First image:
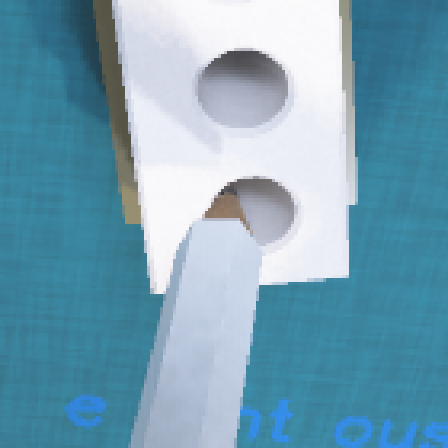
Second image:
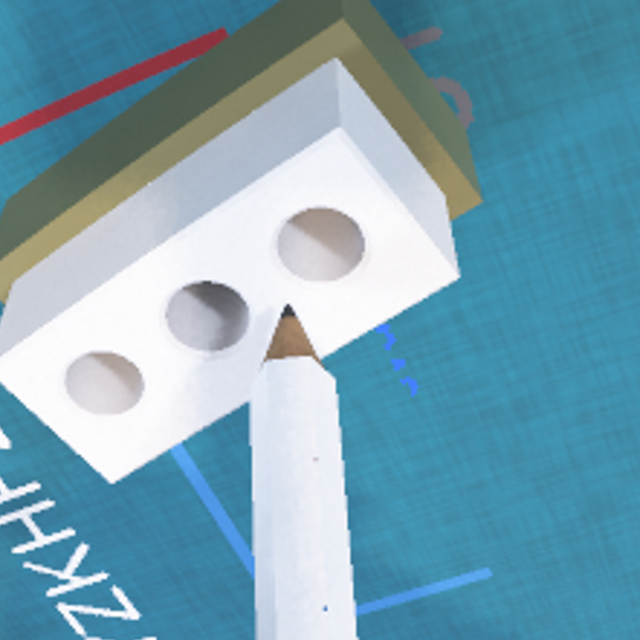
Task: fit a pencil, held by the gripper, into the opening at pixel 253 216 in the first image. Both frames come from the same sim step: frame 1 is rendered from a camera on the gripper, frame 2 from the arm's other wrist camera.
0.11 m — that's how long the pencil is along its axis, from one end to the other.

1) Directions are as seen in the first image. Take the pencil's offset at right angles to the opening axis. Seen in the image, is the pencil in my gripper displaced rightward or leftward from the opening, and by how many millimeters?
Leftward, 2.5 mm
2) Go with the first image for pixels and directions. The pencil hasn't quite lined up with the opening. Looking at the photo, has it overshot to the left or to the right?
It has overshot to the left.
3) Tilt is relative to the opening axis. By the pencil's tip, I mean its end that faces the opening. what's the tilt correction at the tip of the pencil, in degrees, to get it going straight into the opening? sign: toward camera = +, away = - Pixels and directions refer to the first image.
+3°
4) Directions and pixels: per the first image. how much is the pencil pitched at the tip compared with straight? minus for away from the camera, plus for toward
-3°
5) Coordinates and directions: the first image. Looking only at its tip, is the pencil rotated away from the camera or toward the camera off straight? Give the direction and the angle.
Away from the camera, 3°
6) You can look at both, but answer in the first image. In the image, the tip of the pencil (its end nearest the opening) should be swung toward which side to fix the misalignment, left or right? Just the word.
left
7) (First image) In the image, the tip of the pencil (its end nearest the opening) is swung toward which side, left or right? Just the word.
right
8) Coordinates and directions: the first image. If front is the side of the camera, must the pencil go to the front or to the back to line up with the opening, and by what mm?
To the back, 7.5 mm.
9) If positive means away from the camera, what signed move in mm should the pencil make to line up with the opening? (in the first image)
+7.5 mm
